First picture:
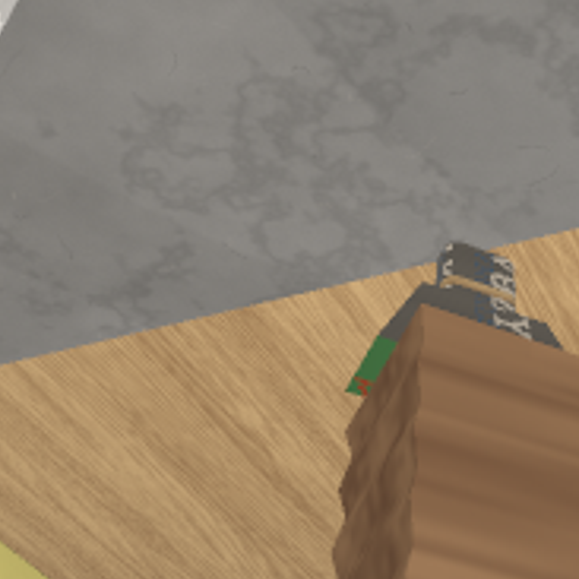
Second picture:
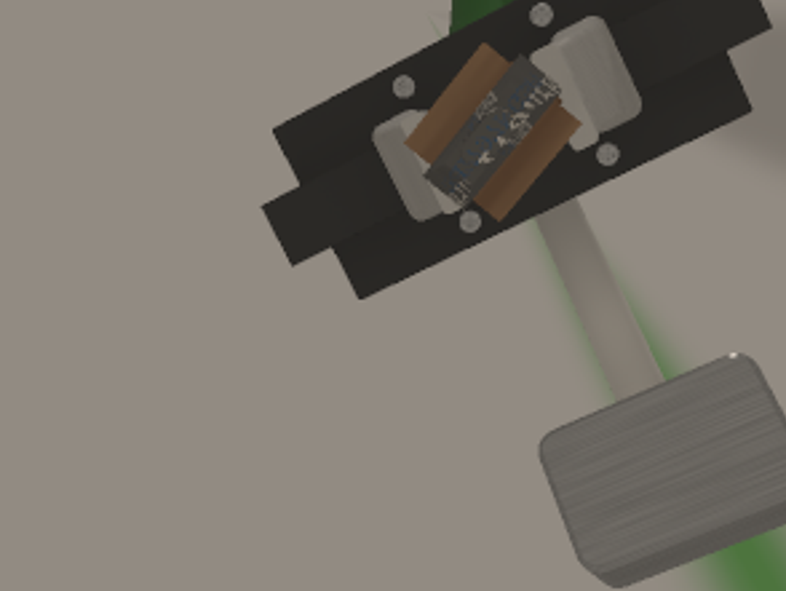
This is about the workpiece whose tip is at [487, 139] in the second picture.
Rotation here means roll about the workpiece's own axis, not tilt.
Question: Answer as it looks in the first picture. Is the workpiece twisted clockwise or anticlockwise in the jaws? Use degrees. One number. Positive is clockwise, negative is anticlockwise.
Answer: 24

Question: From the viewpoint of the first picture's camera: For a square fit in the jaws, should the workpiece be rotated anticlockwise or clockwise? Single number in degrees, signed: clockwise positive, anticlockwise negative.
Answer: -24

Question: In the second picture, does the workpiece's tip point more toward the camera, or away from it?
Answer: toward

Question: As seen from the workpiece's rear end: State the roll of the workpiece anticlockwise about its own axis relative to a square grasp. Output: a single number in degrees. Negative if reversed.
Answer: -24

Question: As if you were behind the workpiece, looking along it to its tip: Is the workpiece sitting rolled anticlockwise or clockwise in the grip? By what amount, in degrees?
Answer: 24° clockwise
